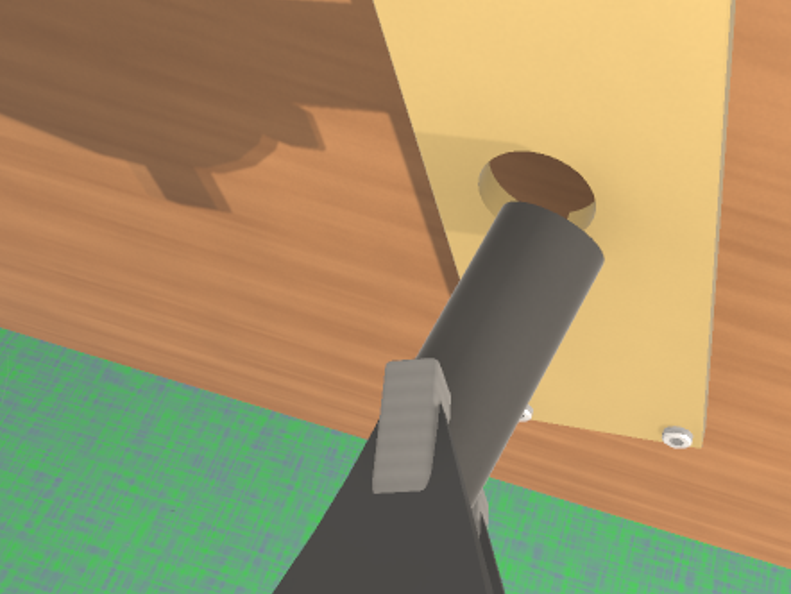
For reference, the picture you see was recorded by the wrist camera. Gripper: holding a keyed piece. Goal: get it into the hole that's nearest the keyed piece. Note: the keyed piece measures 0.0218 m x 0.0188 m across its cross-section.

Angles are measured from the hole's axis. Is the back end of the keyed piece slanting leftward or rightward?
It slants leftward.
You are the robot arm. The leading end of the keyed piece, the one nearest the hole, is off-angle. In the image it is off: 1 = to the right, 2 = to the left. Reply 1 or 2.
1
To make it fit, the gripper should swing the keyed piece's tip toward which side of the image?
Left
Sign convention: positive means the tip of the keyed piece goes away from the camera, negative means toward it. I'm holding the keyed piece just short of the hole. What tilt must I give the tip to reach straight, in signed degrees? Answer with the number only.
18
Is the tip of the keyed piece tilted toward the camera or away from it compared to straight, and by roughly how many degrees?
Toward the camera, 18°
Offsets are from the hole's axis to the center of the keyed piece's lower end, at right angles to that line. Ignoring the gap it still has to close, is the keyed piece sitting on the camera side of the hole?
Yes
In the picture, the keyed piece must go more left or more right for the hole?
More left
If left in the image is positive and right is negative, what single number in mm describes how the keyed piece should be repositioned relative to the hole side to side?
+4.6 mm
